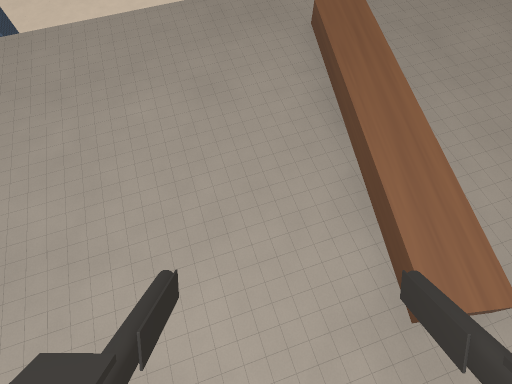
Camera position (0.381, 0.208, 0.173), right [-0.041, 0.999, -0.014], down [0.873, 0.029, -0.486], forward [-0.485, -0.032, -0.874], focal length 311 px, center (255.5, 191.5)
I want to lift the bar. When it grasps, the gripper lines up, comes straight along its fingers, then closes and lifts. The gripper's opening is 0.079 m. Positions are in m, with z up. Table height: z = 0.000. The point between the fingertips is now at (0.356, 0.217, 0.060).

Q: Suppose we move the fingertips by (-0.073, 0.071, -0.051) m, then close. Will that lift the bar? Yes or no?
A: Yes

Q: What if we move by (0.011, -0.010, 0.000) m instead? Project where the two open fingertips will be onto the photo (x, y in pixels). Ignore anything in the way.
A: (143, 314) and (375, 315)

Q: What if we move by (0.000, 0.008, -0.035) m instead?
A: (213, 301) and (387, 302)

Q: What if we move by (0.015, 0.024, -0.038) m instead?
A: (246, 340) and (428, 341)

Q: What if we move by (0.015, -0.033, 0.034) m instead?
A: (0, 309) and (329, 311)

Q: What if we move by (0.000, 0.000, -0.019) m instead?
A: (189, 294) and (382, 294)

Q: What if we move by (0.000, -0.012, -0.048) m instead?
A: (175, 304) and (336, 305)

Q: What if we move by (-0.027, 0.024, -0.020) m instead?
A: (249, 234) and (425, 234)

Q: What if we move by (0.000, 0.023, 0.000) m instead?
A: (241, 286) and (466, 286)
